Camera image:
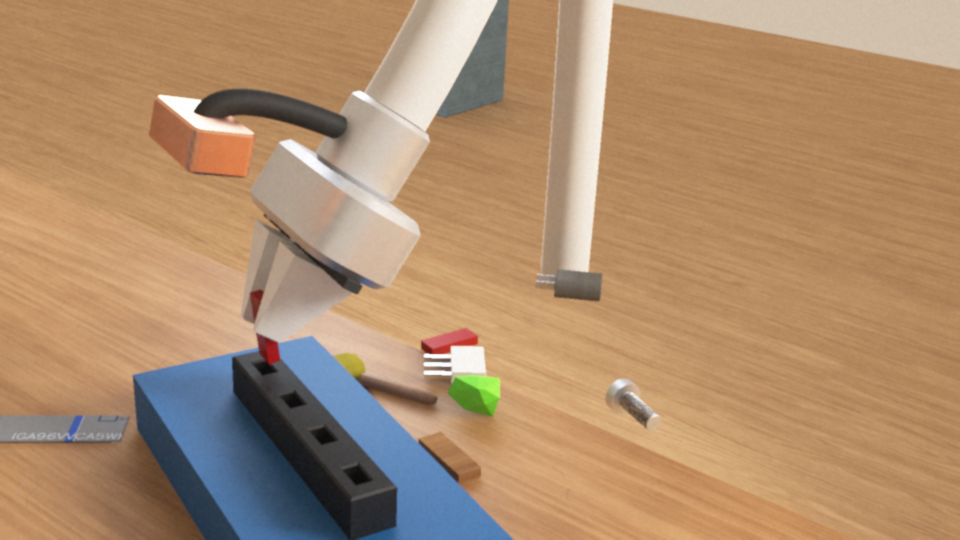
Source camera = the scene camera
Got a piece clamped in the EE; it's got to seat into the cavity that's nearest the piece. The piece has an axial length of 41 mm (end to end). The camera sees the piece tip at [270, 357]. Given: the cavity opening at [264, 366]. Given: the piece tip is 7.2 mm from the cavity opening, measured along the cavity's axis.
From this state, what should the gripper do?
Swing the piece's upper end 6° to the right, pivoting on its bottom. Move the piece 3.4 mm to the left and 2.4 mm further from the camera. Then slide it straight in.
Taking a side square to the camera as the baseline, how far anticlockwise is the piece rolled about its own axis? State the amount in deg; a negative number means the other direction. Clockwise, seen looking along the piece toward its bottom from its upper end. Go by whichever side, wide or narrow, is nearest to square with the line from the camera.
18
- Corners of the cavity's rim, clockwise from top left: [252, 362], [265, 359], [276, 371], [262, 374]
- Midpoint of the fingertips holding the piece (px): [259, 330]
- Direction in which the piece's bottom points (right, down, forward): [0.05, 0.90, 0.44]
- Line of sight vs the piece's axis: 61°
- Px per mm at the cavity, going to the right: 1.7
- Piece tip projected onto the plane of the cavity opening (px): [270, 368]
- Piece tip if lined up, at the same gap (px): [264, 356]
